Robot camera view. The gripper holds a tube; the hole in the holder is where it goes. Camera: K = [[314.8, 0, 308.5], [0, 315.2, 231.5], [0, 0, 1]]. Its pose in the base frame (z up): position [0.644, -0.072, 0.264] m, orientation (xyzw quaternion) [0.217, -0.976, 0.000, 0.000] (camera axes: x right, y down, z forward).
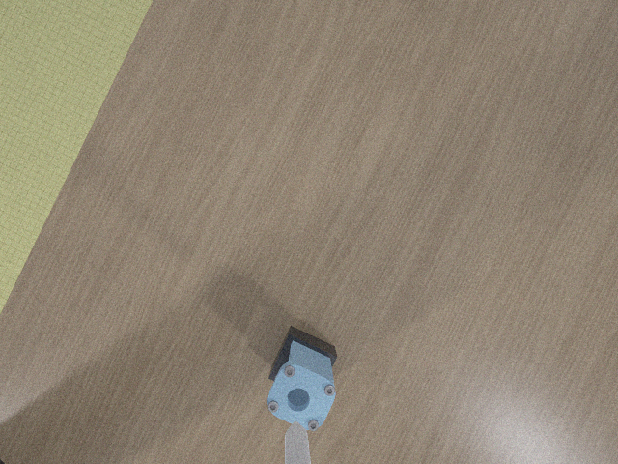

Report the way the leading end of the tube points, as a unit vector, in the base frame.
[0.07, 0.03, -1.00]
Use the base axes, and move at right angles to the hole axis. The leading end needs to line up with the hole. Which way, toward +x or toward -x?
-x
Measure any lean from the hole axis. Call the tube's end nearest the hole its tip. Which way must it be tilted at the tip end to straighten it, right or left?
right
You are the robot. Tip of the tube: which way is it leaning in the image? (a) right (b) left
b
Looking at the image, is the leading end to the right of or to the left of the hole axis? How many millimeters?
0.6 mm left
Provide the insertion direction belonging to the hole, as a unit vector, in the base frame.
[0.00, 0.00, -1.00]
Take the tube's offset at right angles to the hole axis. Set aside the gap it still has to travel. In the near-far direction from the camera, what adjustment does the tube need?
Move it farther from the camera.
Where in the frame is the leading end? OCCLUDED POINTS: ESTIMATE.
(295, 423)
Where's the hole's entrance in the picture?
(298, 399)
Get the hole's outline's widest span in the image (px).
23
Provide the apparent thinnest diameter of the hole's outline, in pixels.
23
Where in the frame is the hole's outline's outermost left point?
(286, 399)
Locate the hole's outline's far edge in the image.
(297, 411)
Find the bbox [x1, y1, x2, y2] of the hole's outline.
[286, 388, 309, 411]
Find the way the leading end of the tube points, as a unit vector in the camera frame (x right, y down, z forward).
[-0.08, 0.00, 1.00]
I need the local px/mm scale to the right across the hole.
1.6
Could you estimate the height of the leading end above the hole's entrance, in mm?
28.4
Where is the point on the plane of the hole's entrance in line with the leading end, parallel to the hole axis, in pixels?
(297, 396)
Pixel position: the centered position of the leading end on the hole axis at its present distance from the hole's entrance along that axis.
(296, 427)
